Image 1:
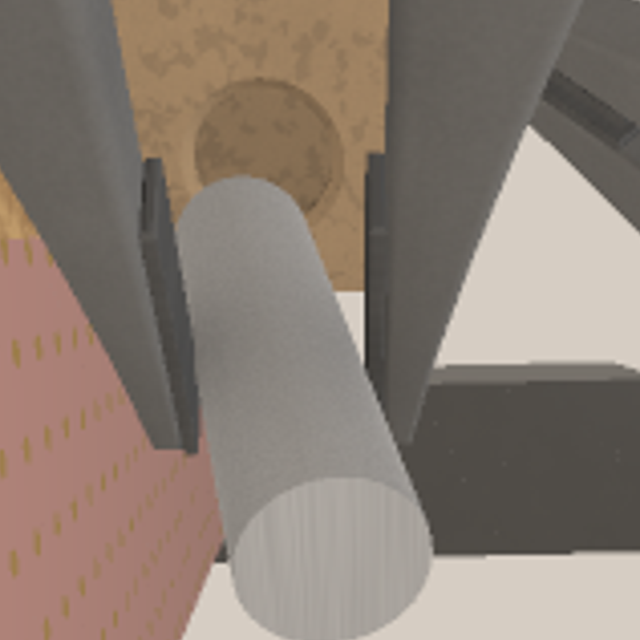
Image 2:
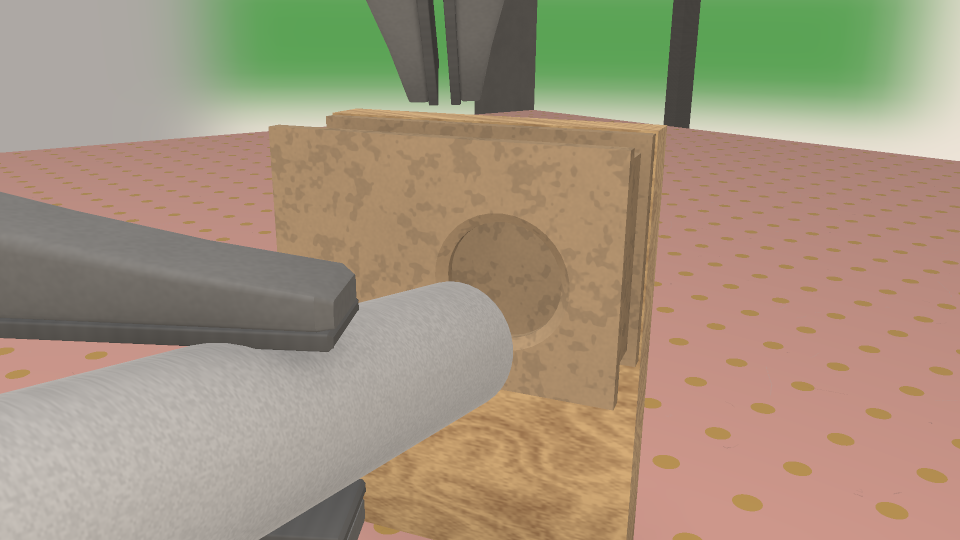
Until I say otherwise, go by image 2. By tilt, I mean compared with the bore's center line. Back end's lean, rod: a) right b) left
b

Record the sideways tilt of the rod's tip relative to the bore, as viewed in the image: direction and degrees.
Right, 4.5°

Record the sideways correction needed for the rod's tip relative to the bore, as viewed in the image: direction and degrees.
Left, 4.5°

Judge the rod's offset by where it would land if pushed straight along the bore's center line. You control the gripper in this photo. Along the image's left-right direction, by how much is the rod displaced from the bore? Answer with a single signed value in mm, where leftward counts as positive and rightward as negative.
-1.5 mm

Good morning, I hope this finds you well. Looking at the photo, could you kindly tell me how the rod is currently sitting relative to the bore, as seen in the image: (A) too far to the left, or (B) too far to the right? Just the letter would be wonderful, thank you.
B

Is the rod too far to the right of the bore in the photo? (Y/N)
Y

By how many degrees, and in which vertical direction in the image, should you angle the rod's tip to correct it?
9.1° up

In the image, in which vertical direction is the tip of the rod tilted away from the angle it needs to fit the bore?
Down

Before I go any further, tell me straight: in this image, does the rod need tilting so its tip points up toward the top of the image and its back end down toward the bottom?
Yes

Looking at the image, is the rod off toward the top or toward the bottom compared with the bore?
It's off toward the bottom of the image.
